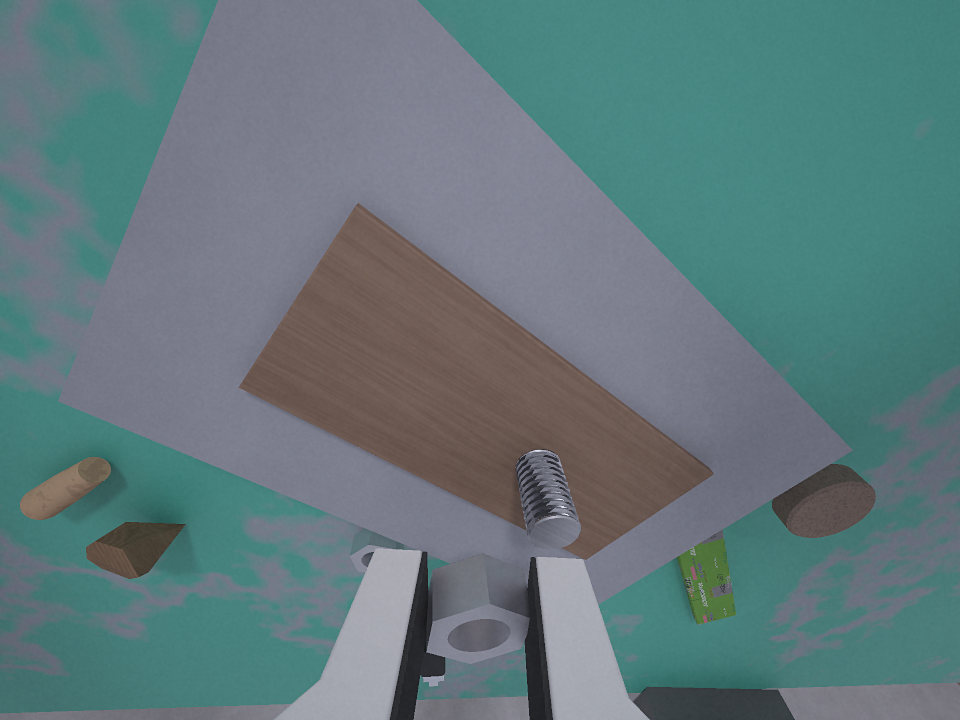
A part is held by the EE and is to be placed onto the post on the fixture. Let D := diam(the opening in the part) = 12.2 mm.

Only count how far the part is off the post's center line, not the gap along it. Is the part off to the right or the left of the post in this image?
The left

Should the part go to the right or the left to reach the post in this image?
The right

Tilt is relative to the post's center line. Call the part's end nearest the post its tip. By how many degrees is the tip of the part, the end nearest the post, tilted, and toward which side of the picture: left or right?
2.5° to the left

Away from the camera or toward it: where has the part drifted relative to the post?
Away from it

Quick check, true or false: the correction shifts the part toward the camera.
True

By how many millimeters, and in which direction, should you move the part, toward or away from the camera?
6.2 mm toward the camera
